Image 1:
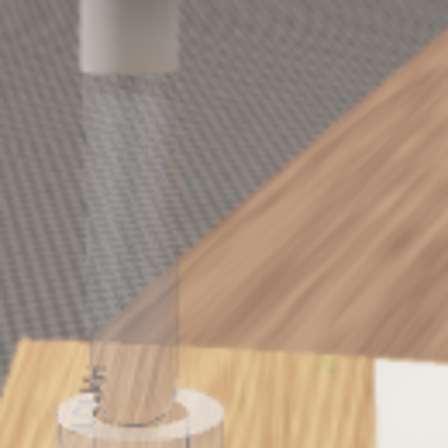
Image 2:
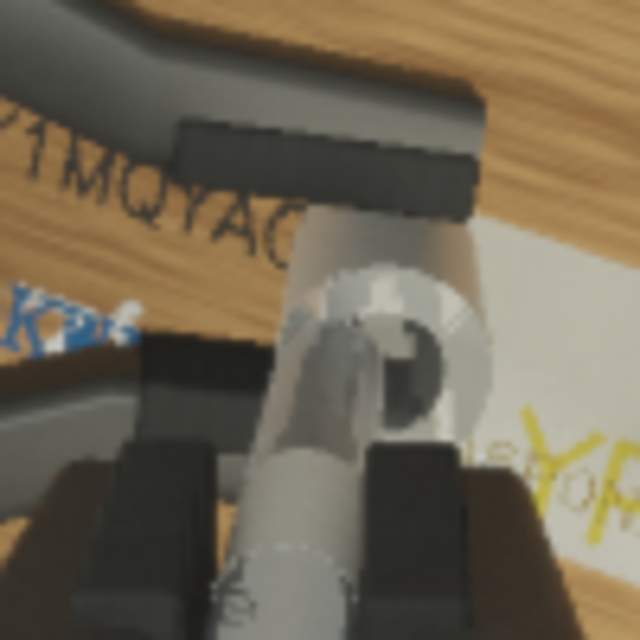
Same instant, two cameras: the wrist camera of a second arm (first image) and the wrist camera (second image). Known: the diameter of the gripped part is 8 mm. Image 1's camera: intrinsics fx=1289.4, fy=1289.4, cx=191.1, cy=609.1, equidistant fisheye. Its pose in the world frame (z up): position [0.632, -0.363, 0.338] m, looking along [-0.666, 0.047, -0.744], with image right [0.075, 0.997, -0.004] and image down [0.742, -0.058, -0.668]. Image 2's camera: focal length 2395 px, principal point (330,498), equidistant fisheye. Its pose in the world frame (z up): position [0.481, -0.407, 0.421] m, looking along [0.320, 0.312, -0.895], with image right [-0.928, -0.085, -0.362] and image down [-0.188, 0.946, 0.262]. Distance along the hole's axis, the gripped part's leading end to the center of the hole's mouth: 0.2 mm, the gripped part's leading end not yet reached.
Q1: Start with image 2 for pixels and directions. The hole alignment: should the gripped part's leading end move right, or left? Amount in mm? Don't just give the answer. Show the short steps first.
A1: Tip at (332,360), hole at (383,372)
Gap along the axis ≈ 0.2 mm
Pushed straight in, it lands at (332,360)
Its miss has a component of 51.1 px left
Scale that way ≈ 13.59 px/mm
Offset = 51.1 / 13.59 = 3.8 mm
Answer: Right, 3.8 mm
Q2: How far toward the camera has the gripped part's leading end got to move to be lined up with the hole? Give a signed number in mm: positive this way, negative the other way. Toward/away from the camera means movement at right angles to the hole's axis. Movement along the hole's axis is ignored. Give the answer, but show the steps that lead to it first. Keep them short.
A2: Image 2: tip at (332,360), hole at (383,372)
Image 1: tip at (134,423), hole at (140,411)
Let g be the gap along the axis, d the offset away from image 2's camera, and s the offset to the right in image 2
s ≈ -3.8 mm
In image 2 it looks -0.8 mm out along the axis: 0.29 g + 0.96 d + 0.04 s = -0.8
In image 1 it looks -1.1 mm out along the axis: 0.94 g + 0.02 d + 0.33 s = -1.1
Solving: g = 0.2 mm, d = -0.7 mm
Answer: -0.7
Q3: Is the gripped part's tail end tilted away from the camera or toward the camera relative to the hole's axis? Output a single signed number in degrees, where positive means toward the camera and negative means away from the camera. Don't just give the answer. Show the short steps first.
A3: Tip at (332,360)
50 mm back along its center line: (283,621)
If it were straight, that would be at (311,625)
The difference has a component of 2.3 px toward the camera
At about 17.12 px/mm, that's 2.3 / 17.12 = 0.1 mm
Its tail end leans asin(0.1 / 50) = 0° that way
Answer: 0
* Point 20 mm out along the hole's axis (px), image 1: (137,205)
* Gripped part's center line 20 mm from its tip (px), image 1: (131,212)
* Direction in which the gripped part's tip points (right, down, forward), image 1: [0.00, 0.87, 0.50]
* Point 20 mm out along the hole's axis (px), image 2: (382,460)
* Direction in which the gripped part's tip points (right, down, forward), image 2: [0.05, -0.33, 0.94]
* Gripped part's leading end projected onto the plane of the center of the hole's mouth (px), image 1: (134,425)
